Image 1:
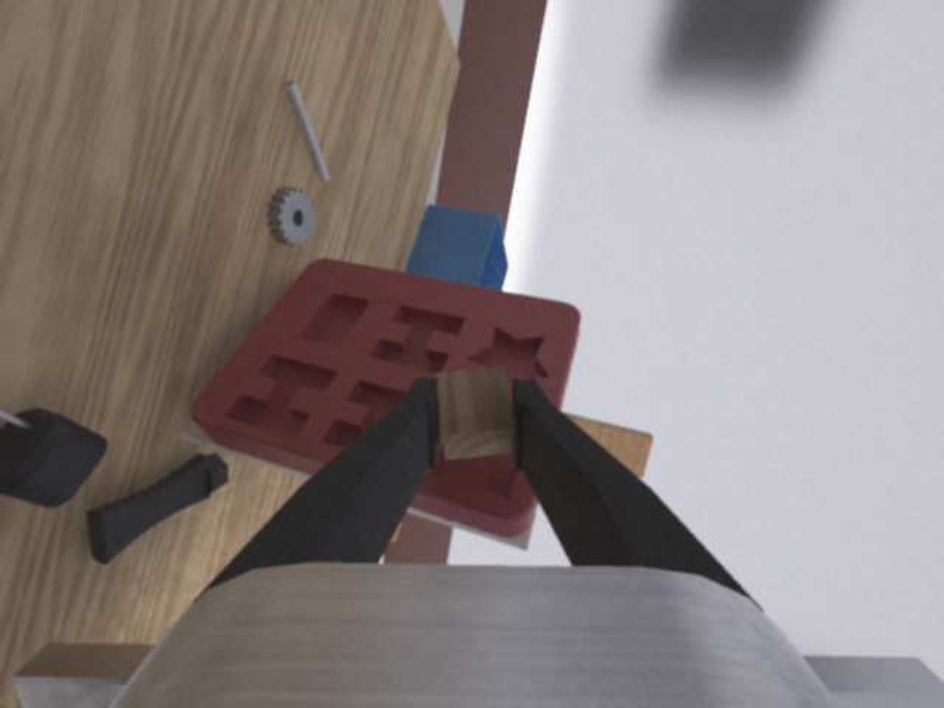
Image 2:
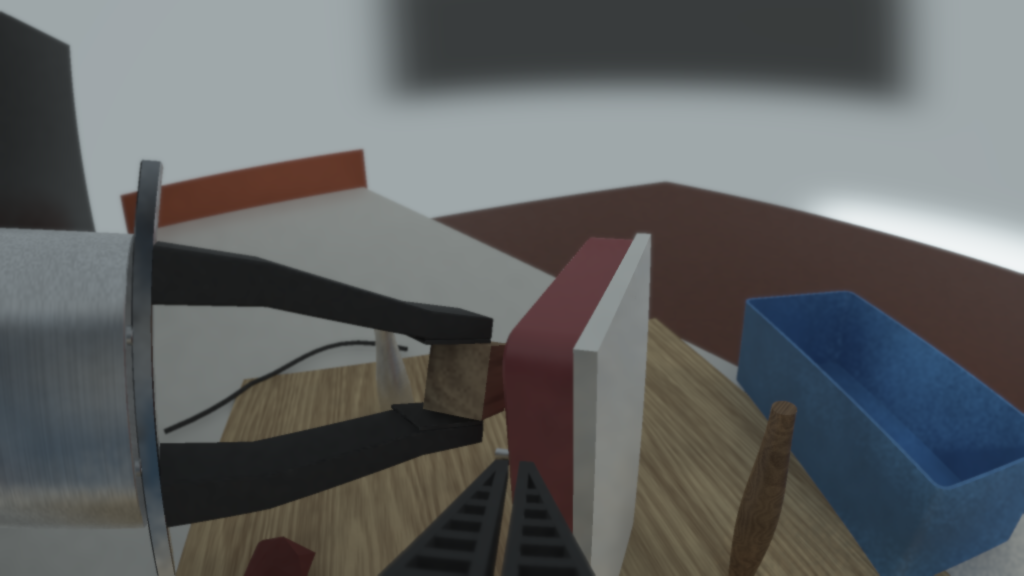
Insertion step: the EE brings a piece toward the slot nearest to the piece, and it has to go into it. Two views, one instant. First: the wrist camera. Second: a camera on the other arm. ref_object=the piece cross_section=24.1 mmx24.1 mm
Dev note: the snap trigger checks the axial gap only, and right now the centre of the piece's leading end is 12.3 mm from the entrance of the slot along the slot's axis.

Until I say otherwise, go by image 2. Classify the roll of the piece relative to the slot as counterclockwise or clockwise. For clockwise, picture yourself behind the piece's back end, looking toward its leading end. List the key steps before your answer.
Across its leading end, its midline runs from (493, 415) to (502, 345)
Matched to the slot, that would run from (498, 410) to (497, 348)
So it's rolled about 25° counterclockwise
So: counterclockwise
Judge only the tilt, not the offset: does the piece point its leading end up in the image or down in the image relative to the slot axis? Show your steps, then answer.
Leading end at (498, 380)
20 mm back along its center line: (443, 371)
If it were straight, that would be at (444, 372)
The difference has a component of 1.6 px up in the image
At about 2.86 px/mm, that's 1.6 / 2.86 = 0.6 mm
Its back end leans asin(0.6 / 20) = 2° that way, so its leading end points down in the image
So: down
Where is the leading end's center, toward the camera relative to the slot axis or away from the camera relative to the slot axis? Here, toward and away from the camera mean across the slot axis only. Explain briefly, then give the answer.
Image 2: leading end at (498, 380), slot at (530, 383)
Image 1: leading end at (474, 426), slot at (478, 447)
Let g be the gap along the axis, d the offset away from image 2's camera, and s the offset downward in image 2
s ≈ 0.5 mm
In image 2 it looks 11.0 mm out along the axis: 0.96 g - 0.29 d = 11.0
In image 1 it looks 7.8 mm out along the axis: 0.47 g + 0.87 d - 0.15 s = 7.8
Solving: g = 12.2 mm, d = 2.5 mm
So: away
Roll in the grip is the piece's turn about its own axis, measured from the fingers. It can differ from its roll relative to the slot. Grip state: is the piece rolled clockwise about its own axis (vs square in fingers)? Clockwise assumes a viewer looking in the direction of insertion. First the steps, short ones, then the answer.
Across its leading end, its midline runs from (493, 415) to (502, 345)
Square in the fingers, that would run from (495, 414) to (501, 345)
So it's rolled about 7° counterclockwise
So: no
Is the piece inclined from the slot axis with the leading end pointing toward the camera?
no
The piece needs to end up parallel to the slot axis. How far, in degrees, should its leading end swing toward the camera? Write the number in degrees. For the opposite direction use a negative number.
3
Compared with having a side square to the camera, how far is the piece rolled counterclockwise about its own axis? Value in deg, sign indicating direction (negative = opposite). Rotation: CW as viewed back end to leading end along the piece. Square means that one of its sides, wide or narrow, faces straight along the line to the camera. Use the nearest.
-7
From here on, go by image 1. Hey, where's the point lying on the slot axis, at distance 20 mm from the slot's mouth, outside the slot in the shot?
(476, 421)
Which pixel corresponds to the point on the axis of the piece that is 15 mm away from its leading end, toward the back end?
(474, 406)
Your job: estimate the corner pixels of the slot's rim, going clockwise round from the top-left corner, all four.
(455, 407), (525, 425), (505, 493), (429, 471)
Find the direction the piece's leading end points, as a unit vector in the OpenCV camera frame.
[0.02, 0.59, 0.80]
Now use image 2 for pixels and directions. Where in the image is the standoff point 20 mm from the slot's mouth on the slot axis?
(474, 375)
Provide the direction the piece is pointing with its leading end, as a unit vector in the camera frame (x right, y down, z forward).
[0.95, 0.11, -0.29]
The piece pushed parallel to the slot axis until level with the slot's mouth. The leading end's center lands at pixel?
(532, 385)
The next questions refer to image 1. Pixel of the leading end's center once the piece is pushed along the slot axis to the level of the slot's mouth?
(476, 442)
